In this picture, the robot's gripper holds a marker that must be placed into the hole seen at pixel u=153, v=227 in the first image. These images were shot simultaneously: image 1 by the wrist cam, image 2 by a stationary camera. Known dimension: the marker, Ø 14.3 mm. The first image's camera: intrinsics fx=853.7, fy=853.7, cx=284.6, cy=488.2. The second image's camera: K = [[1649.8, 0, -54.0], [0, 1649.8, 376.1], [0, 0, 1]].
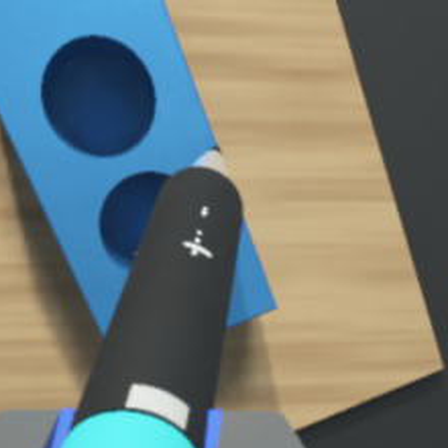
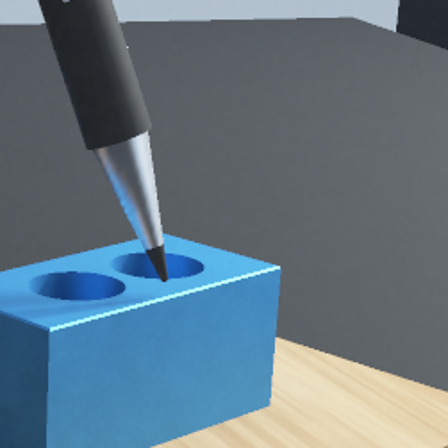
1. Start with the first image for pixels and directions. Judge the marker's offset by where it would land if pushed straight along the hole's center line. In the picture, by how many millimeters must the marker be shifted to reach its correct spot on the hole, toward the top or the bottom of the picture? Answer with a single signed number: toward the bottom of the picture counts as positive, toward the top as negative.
+15 mm

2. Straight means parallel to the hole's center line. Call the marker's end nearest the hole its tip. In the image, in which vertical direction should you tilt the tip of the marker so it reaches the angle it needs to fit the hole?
Down

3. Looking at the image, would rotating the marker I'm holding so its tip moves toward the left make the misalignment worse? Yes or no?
No

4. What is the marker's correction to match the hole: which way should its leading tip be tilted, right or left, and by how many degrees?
Left, 11 degrees

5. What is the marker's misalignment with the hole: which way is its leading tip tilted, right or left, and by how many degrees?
Right, 11 degrees

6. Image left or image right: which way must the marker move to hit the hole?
Image left

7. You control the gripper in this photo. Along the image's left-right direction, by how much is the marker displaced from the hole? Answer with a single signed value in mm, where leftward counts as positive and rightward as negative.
-13 mm

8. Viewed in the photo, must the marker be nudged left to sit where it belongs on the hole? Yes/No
Yes
